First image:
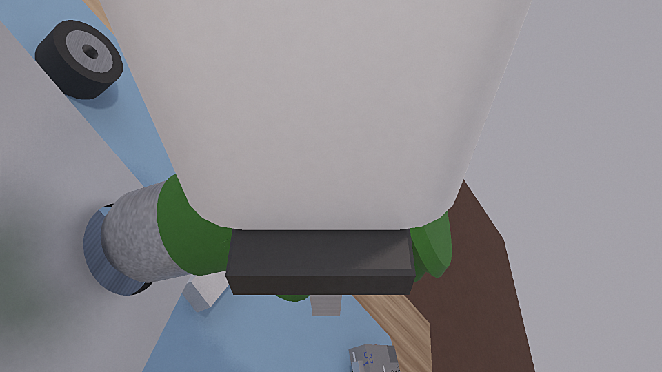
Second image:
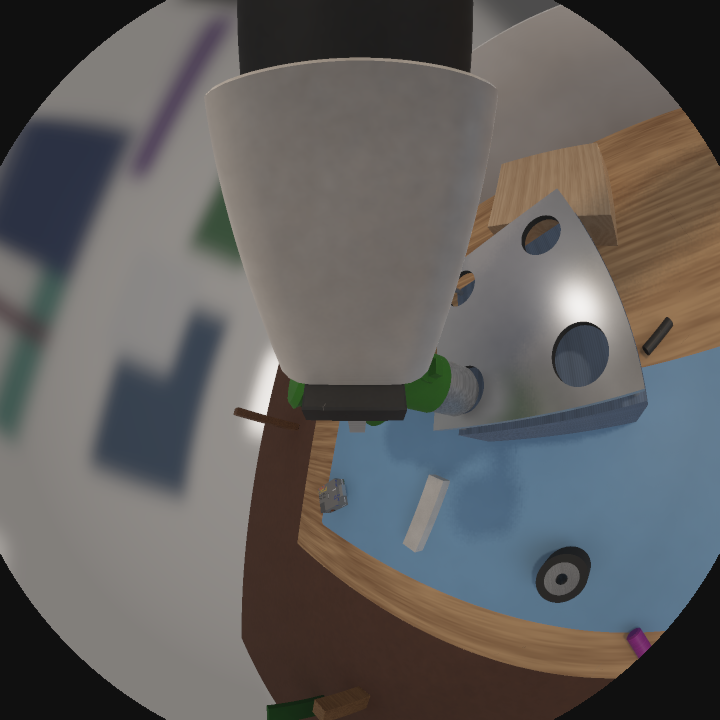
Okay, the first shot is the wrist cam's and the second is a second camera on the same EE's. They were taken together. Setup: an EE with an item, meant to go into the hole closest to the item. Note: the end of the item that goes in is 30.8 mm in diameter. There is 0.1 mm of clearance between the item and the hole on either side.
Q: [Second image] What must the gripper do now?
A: Tilt the item's tail end 2° toward the camera, pivoting on its tip. Shift the item 2.4 mm up in the image and 1.9 mm away from the camera. Then guide it straight in.
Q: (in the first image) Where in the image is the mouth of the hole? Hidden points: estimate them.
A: (126, 248)
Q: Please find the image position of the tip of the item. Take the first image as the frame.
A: (132, 239)
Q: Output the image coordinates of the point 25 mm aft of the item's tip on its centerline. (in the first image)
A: (191, 223)
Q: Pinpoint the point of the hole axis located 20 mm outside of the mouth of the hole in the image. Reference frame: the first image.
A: (171, 234)
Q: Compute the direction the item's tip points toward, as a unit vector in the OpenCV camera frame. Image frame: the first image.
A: [-0.91, 0.24, 0.35]
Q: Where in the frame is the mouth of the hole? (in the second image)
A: (464, 389)
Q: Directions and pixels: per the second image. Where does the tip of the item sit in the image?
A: (464, 393)
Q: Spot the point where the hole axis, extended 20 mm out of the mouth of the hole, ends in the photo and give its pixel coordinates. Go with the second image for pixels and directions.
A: (442, 382)
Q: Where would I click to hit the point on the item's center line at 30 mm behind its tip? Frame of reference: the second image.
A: (426, 382)
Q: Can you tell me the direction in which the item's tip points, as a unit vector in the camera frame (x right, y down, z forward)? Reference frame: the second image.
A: [0.91, 0.27, 0.32]
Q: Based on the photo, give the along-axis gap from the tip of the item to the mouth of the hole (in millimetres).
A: 1.6 mm
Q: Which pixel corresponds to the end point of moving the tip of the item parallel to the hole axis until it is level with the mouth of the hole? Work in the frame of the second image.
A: (465, 393)
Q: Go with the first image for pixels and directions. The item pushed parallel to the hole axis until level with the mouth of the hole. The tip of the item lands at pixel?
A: (128, 240)
